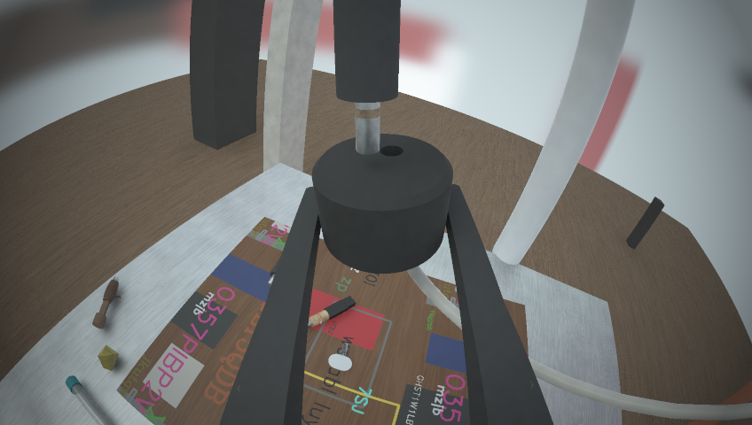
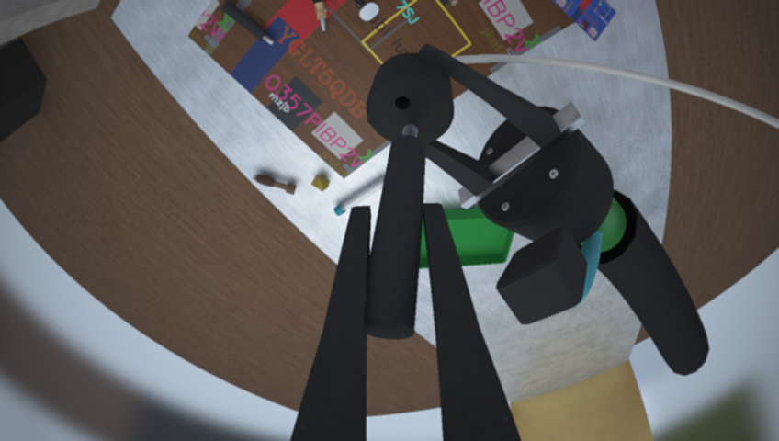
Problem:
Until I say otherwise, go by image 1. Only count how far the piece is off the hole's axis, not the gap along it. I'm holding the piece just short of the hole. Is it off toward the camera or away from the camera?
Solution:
It's off toward the camera.
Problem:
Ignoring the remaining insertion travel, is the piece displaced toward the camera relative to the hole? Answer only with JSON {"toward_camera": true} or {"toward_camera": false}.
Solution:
{"toward_camera": true}
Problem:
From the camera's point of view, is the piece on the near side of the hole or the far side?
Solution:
The near side.
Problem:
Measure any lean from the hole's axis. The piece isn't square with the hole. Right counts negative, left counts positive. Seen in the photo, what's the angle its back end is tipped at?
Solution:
-2°
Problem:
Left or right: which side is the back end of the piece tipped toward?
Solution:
Right
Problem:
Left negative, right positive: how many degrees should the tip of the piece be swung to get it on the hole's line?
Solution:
2°
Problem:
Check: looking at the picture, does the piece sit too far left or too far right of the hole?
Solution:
Too far left
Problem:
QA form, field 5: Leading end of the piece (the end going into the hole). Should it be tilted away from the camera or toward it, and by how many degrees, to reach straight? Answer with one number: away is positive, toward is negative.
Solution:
2°
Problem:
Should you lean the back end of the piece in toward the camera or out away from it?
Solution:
toward
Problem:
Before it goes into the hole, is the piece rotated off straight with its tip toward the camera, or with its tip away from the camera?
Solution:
It's rotated with its tip toward the camera.
